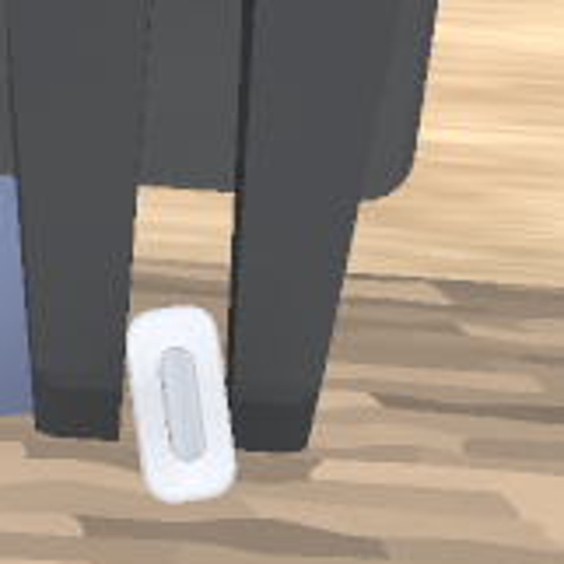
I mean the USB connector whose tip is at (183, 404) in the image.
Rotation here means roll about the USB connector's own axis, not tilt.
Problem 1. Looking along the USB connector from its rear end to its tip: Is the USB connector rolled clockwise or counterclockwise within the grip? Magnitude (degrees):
12 degrees clockwise
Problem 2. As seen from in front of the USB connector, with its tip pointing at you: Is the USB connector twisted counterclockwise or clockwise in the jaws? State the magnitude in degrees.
12 degrees counterclockwise
